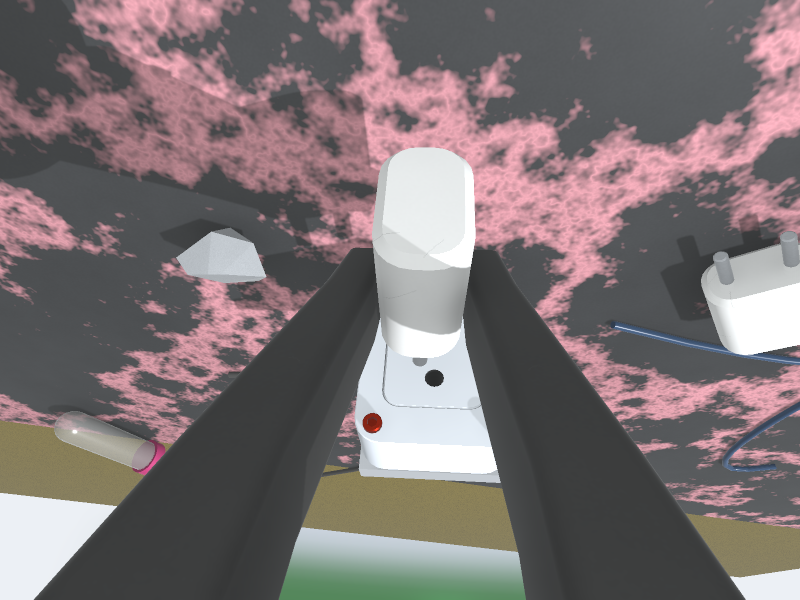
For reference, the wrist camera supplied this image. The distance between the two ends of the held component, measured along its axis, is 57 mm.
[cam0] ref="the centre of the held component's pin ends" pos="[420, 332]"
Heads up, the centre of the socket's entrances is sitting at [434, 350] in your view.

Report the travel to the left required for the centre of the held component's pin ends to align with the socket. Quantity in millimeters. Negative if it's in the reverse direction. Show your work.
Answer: Tip at [420, 332], socket at [434, 350]
Gap along the axis ≈ 6.9 mm
Pushed straight in, it lands at [421, 343]
Its miss has a component of 13.9 px to the left
Scale that way ≈ 3.21 px/mm
Offset = 13.9 / 3.21 = 4.3 mm
=> -4.3
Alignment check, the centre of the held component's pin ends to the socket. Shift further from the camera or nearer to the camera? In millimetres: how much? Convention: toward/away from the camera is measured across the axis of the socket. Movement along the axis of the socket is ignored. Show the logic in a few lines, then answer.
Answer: Tip at [420, 332], socket at [434, 350]
Gap along the axis ≈ 6.9 mm
Pushed straight in, it lands at [421, 343]
Its miss has a component of 6.3 px further from the camera
Scale that way ≈ 2.77 px/mm
Offset = 6.3 / 2.77 = 2.3 mm
=> 2.3 mm nearer
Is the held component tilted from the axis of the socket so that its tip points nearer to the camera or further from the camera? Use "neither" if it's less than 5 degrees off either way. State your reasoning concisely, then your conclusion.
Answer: If it were straight, the held component would be seen about 32° from end-on
It's seen about 30° from end-on
Its tail end leans 32 - 30 = 2° nearer to the camera, so its tip points further from the camera
=> neither
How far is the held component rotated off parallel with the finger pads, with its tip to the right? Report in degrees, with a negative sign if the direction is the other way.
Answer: -1
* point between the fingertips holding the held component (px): [423, 280]
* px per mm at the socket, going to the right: 3.2
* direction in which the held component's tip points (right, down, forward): [0.02, 0.55, 0.84]
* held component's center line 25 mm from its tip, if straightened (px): [420, 281]
